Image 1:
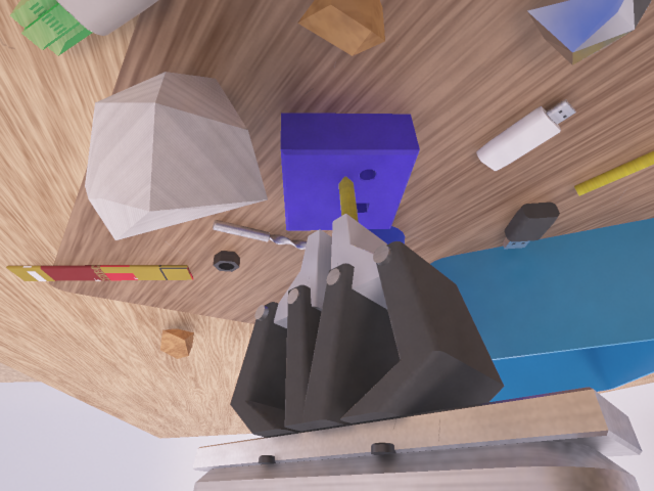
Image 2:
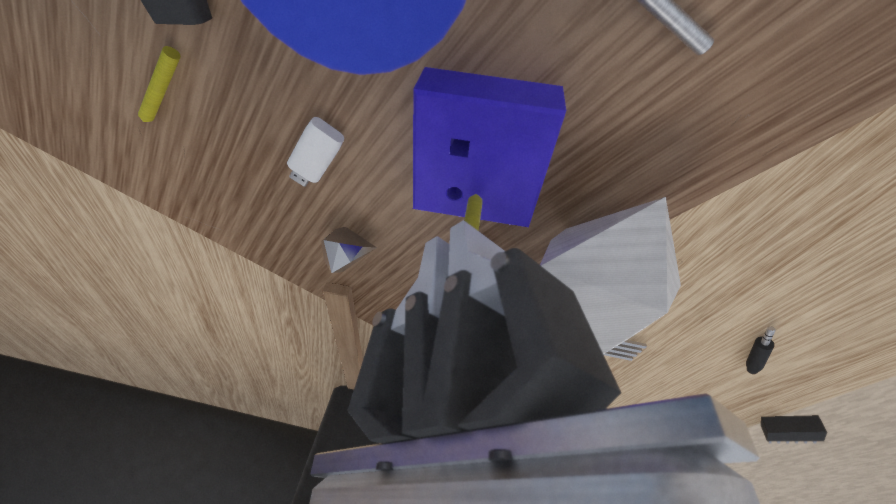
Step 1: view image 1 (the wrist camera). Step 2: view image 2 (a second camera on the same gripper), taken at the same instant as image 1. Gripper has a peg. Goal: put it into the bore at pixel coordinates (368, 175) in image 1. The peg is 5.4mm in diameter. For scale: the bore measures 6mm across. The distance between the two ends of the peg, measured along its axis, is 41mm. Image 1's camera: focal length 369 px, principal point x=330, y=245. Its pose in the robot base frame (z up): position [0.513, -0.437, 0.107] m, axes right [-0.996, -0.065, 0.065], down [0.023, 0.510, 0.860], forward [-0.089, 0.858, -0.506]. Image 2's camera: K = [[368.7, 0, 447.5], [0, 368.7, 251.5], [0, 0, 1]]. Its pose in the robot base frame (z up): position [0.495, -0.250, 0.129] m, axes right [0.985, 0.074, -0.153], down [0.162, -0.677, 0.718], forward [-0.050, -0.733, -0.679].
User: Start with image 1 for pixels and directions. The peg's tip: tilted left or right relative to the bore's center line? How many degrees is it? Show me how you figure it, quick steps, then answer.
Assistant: Tip at x=345, y=177
10 mm back along its center line: x=347, y=199
If it were straight, that would be at x=347, y=199
The difference has a component of 0.0 px left
At about 2.89 px/mm, that's 0.0 / 2.89 = 0.0 mm
Its rear end leans asin(0.0 / 10) = 0° that way
Answer: 0 deg
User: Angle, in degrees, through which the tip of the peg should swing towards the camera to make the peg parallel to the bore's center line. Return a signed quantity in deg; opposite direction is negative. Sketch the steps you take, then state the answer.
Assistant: Tip at x=345, y=177
10 mm back along its center line: x=347, y=199
If it were straight, that would be at x=347, y=199
The difference has a component of 0.0 px farther from the camera
At about 1.75 px/mm, that's 0.0 / 1.75 = 0.0 mm
Its rear end leans asin(0.0 / 10) = 0° that way
Answer: 0
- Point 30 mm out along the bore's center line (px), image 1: x=378, y=247
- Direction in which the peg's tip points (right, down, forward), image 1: [-0.06, -0.86, 0.51]
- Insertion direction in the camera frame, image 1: [-0.06, -0.86, 0.51]
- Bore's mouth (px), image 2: x=454, y=194
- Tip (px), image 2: x=476, y=195
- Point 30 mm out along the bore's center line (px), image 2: x=441, y=251
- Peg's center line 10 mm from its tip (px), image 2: x=473, y=213
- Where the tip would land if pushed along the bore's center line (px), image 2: x=476, y=195
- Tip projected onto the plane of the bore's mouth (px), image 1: x=345, y=177
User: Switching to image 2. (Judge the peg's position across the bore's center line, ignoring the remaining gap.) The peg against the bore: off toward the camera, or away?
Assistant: toward the camera
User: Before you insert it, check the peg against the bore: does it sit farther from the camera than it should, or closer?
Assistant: Closer
